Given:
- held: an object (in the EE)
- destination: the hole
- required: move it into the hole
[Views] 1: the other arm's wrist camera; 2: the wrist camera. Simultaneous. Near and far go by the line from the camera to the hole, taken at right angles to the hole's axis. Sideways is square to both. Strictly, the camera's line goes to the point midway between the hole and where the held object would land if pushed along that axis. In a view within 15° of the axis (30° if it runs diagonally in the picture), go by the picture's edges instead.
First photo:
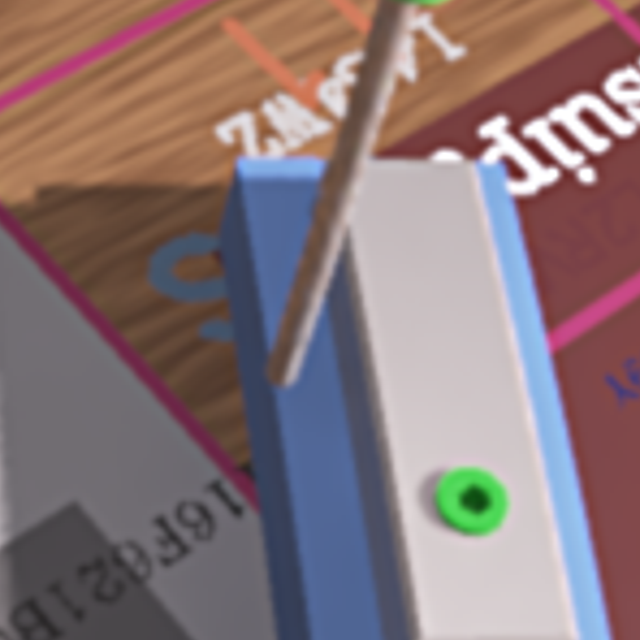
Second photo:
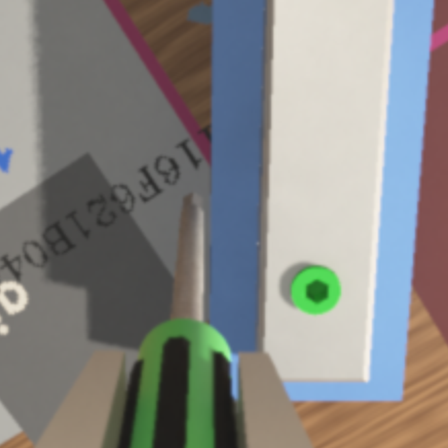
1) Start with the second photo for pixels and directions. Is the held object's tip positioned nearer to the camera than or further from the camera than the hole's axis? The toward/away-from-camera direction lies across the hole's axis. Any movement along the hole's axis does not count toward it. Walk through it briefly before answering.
The second photo: leading end at (192, 202), hole at (316, 291)
The first photo: leading end at (279, 375), hole at (474, 498)
Let g be the gap along the axis, d the offset away from the second photo's camera, and s the offset to the right in the second photo
s ≈ -20.7 mm
In the second photo it looks -22.7 mm out along the axis: 0.33 g + 0.93 d + 0.14 s = -22.7
In the first photo it looks 2.5 mm out along the axis: 0.56 g - 0.61 d + 0.56 s = 2.5
Solving: g = 1.4 mm, d = -21.8 mm
=> nearer
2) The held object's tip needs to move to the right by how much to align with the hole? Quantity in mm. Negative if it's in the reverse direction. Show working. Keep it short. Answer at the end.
Leading end at (192, 202), hole at (316, 291)
Gap along the axis ≈ 1.7 mm
Pushed straight in, it lands at (193, 200)
Its miss has a component of 108.0 px to the left
Scale that way ≈ 5.22 px/mm
Offset = 108.0 / 5.22 = 20.7 mm
=> 20.7
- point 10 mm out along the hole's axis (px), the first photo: (493, 459)
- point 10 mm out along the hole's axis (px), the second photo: (321, 308)
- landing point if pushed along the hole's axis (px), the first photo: (277, 382)
